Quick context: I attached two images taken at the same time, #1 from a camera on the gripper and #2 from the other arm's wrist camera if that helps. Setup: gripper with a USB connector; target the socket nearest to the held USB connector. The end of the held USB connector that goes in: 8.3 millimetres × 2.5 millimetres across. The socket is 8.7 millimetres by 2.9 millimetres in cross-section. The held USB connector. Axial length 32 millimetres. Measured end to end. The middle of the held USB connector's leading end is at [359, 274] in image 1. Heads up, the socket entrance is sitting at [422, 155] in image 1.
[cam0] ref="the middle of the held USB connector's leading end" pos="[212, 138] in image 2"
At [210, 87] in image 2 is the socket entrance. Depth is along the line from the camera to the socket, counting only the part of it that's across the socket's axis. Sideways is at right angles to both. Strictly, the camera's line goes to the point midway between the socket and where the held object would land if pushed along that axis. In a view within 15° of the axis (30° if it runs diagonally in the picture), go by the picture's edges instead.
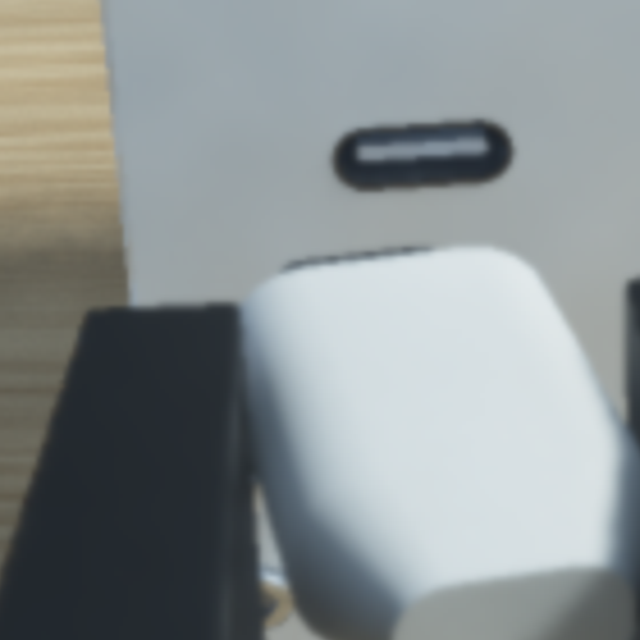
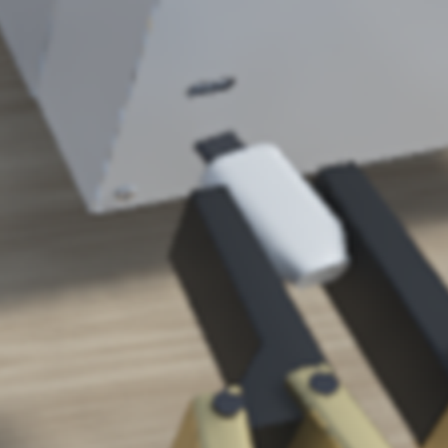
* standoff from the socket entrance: 10 mm
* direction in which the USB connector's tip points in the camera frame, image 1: [-0.15, -0.26, 0.96]
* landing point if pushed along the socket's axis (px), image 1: [353, 186]
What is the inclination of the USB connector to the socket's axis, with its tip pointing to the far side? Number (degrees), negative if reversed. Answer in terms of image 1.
+1
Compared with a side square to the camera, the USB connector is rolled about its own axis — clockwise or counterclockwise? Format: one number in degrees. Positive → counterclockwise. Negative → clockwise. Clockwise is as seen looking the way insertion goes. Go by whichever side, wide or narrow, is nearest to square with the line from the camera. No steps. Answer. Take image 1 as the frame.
-18
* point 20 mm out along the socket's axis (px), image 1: [446, 337]
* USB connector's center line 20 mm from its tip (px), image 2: [278, 221]
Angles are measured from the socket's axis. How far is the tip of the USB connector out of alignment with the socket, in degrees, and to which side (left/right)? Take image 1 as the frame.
9 degrees, left
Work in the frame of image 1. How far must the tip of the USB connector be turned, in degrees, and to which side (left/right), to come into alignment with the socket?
9 degrees, right
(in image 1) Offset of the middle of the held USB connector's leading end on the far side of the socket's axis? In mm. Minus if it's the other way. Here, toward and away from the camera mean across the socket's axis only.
+1
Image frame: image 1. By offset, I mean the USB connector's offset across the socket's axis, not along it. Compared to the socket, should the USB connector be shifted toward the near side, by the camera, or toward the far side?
Toward the near side, 1 mm.
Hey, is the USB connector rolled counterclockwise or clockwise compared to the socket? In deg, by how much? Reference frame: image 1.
1 degree clockwise
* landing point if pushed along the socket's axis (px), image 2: [189, 96]
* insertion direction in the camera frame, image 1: [0.00, -0.29, 0.96]
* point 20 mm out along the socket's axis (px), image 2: [258, 171]
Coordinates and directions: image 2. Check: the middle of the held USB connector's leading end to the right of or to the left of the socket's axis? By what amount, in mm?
4 mm left
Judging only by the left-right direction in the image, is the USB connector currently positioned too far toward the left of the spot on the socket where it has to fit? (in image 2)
Yes
